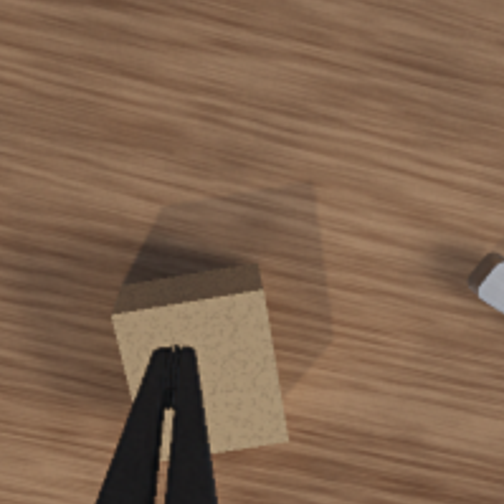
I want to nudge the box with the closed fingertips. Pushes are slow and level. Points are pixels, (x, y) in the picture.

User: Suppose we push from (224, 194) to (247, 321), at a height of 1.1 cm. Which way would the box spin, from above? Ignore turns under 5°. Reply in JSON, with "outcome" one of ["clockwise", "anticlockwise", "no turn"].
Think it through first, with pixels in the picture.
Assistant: In the picture, it goes mostly down.
The center of mass is at (203, 362).
The push's line passes right of the center of mass.
Pushing down, right of the center of mass, turns it clockwise.
Answer: {"outcome": "clockwise"}
